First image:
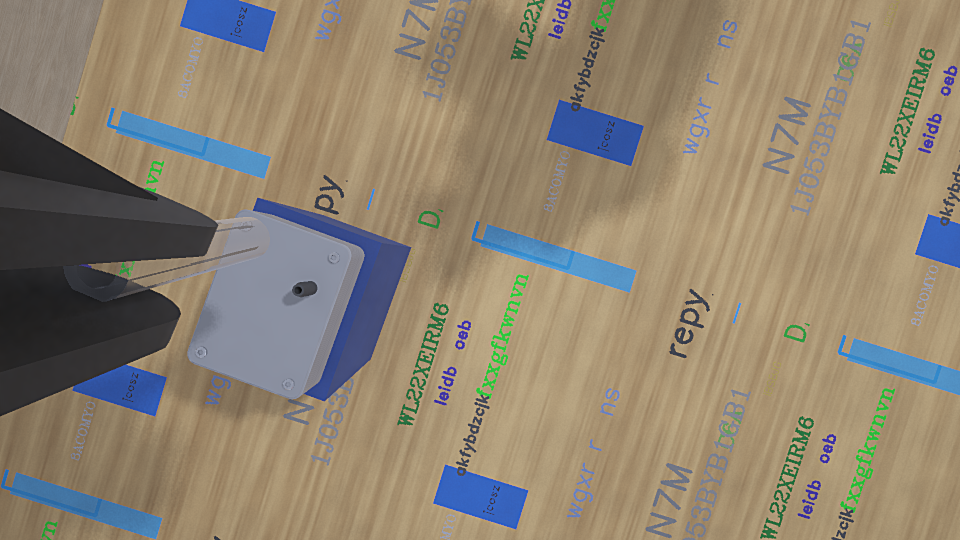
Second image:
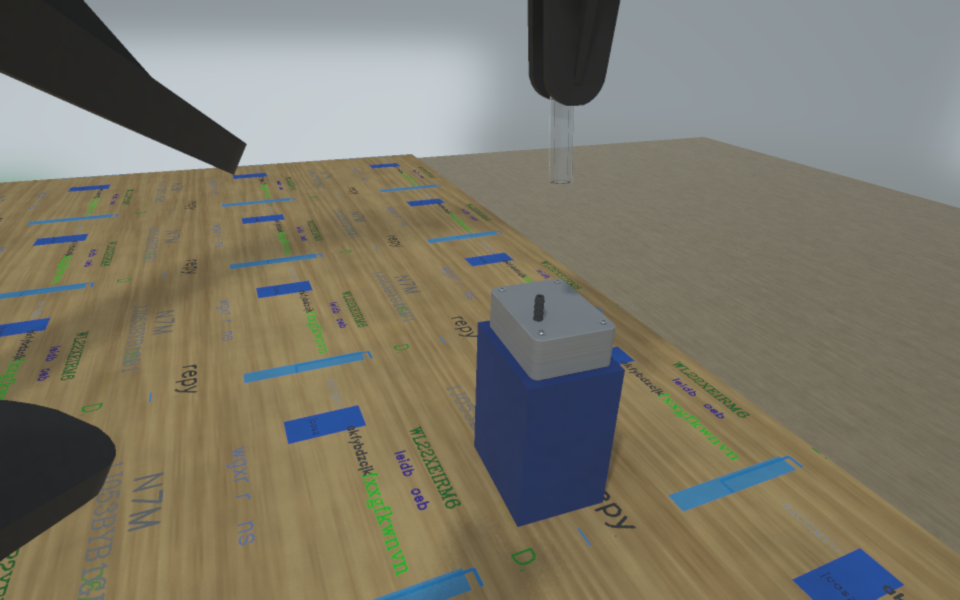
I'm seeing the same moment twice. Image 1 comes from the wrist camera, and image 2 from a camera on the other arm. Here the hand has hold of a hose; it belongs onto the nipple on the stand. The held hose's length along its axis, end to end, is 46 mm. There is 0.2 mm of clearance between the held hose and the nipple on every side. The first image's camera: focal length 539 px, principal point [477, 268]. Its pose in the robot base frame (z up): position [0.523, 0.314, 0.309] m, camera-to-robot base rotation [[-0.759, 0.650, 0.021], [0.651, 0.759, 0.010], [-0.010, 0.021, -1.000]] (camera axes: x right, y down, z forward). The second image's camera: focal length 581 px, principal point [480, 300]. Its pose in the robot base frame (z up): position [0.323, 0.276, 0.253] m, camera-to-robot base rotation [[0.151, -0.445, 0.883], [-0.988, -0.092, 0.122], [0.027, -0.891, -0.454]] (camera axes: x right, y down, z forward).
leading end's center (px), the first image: [249, 237]
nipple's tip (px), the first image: [298, 290]
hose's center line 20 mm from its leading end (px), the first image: [200, 247]
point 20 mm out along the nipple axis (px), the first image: [275, 294]
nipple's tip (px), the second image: [540, 296]
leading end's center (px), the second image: [560, 182]
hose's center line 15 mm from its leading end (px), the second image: [561, 144]
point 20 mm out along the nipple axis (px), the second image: [543, 258]
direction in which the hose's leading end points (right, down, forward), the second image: [0.03, 0.94, 0.34]
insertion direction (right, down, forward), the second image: [-0.03, 0.89, 0.45]
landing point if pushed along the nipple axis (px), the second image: [548, 314]
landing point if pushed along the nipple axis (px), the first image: [328, 244]

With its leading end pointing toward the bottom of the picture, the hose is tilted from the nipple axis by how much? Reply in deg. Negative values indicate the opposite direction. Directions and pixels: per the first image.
-7

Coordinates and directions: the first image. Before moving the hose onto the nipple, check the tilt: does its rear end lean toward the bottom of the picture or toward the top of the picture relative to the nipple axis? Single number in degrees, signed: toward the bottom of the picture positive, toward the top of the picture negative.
7

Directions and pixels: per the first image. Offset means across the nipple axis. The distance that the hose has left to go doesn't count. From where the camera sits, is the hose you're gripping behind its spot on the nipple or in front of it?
In front

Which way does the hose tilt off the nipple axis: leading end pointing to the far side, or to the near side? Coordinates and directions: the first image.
near side

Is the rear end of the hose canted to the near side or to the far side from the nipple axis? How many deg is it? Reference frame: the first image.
far side, 2°

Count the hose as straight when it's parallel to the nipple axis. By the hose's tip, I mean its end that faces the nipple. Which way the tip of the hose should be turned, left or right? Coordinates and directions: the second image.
It should be turned to the left.
